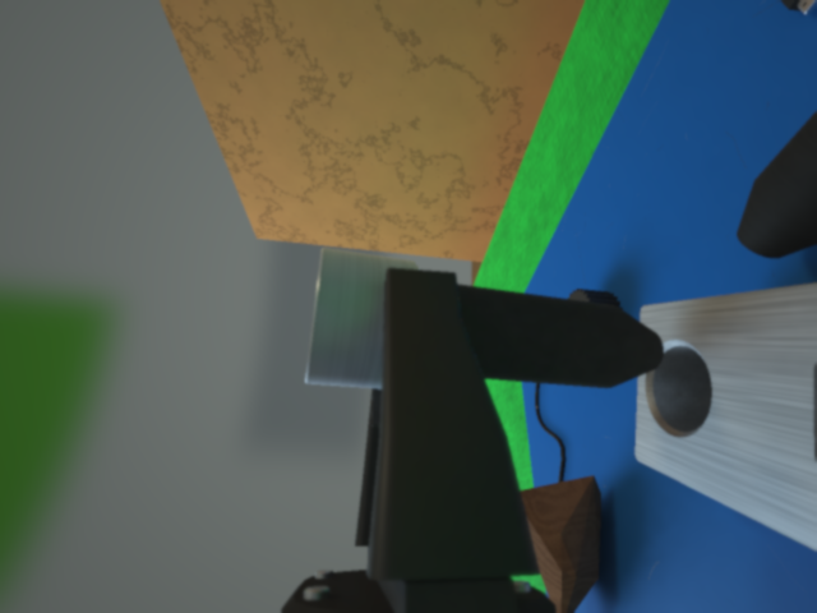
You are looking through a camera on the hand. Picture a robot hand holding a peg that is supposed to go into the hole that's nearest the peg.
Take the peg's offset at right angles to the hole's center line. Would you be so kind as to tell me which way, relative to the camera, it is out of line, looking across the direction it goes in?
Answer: Away from the camera
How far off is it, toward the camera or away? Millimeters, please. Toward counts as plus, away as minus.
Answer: -2.7 mm
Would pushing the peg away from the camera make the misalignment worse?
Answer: Yes
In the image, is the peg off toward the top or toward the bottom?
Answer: Top
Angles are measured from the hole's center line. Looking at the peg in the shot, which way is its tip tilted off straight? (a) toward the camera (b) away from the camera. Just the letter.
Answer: b
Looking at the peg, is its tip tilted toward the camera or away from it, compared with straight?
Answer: away
